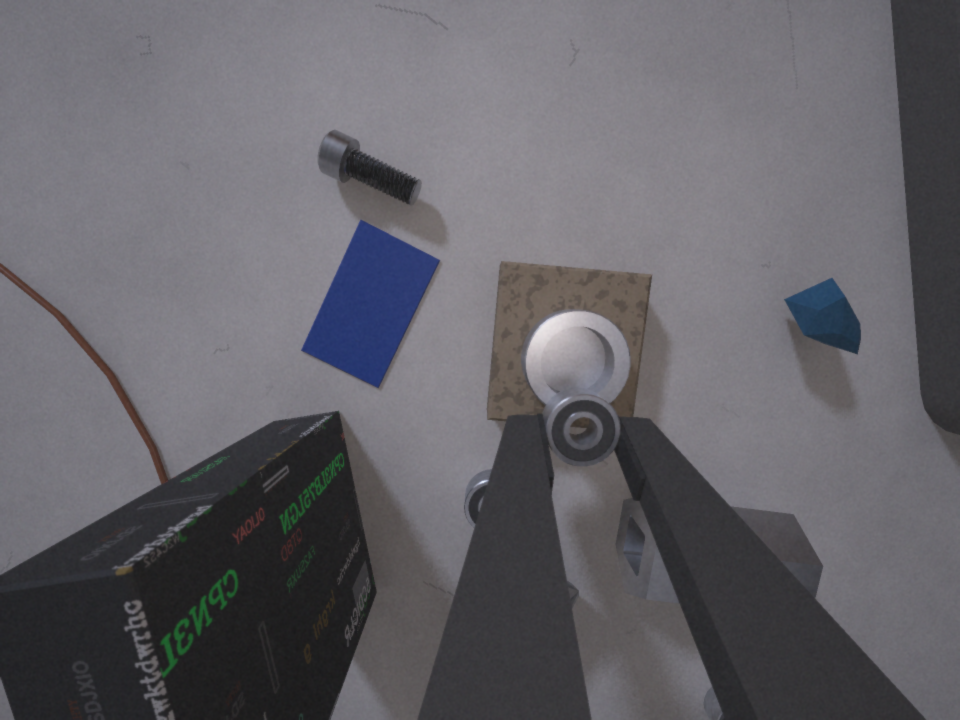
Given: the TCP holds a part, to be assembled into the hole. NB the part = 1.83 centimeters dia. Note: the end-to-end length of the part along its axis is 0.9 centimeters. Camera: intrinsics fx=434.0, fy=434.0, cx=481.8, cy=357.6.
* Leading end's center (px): [575, 421]
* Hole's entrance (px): [577, 363]
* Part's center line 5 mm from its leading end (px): [580, 426]
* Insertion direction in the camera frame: [0.00, -0.12, 0.99]
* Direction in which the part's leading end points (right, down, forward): [0.00, -0.12, 0.99]
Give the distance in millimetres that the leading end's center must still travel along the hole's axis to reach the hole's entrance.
Unclear from nearly end-on: about 0 to 7 mm. A side view would settle it.
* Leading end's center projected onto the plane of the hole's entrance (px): [575, 421]
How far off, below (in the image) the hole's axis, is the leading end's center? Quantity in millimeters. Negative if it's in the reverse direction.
+15.4
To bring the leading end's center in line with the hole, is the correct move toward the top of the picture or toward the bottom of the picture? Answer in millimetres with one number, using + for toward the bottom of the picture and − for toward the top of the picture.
-15.4
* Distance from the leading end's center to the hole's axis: 15.4 mm
